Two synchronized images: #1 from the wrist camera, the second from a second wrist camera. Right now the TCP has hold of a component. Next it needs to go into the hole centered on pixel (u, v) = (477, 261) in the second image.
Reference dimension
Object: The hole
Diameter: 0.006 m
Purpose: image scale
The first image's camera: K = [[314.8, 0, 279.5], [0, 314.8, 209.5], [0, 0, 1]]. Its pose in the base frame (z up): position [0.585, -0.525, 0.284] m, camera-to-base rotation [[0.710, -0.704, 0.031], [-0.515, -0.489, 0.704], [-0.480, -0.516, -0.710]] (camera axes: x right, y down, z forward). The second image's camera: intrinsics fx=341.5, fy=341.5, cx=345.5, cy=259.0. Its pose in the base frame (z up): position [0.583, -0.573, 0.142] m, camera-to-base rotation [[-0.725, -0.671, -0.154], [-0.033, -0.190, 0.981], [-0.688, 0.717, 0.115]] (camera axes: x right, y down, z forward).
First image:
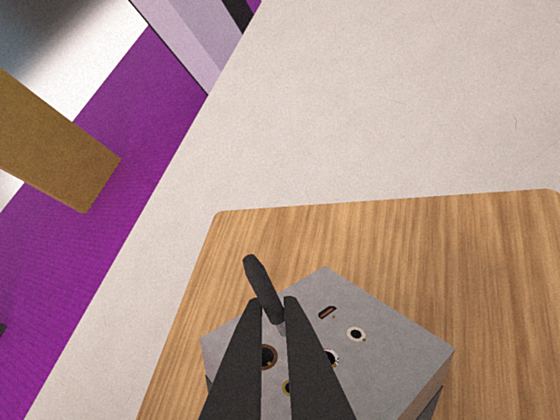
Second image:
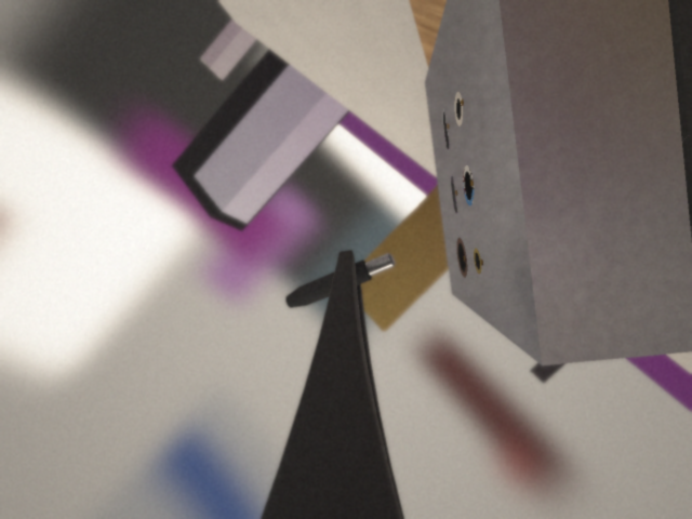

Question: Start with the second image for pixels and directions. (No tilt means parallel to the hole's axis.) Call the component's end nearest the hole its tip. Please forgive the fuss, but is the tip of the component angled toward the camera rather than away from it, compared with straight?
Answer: Yes
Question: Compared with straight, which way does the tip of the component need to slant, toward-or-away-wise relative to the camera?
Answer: Away from the camera
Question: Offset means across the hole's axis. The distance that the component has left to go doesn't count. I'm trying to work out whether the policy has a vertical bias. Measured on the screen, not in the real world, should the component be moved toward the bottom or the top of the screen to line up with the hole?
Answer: Bottom
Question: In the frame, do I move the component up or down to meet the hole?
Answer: down
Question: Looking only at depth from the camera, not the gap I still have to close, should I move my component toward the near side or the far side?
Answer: Toward the near side.
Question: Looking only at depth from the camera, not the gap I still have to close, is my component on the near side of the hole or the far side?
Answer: It's on the far side.
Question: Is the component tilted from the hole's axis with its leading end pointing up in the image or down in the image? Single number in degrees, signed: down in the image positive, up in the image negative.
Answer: -14
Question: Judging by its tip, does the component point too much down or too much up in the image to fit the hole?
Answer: up
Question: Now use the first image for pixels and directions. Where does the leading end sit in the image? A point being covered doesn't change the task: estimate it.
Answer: [285, 332]
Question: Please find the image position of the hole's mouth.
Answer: [291, 387]
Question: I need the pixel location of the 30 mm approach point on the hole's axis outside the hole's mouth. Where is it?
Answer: [291, 345]
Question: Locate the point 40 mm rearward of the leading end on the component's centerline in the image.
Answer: [255, 271]
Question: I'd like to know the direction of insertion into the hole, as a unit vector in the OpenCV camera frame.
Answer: [0.01, 0.89, 0.46]
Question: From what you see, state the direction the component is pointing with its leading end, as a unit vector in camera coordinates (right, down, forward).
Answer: [0.34, 0.83, 0.45]
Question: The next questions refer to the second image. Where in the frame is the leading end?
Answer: [393, 258]
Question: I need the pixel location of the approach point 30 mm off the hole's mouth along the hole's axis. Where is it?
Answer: [389, 272]
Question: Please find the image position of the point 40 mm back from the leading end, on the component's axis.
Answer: [303, 295]
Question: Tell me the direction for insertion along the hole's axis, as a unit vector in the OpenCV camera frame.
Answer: [0.98, -0.13, -0.11]
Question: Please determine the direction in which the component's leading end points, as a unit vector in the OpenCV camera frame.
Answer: [0.87, -0.38, -0.31]
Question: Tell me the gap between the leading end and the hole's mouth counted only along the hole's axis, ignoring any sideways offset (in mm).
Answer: 27.9 mm
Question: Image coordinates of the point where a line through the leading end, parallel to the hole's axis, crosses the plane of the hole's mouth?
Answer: [469, 248]
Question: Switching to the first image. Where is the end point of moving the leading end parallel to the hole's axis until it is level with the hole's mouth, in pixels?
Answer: [285, 371]
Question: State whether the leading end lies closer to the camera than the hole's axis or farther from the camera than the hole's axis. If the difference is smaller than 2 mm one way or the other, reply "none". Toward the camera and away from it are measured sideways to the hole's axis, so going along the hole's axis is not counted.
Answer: Farther
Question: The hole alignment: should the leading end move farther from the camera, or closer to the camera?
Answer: Closer
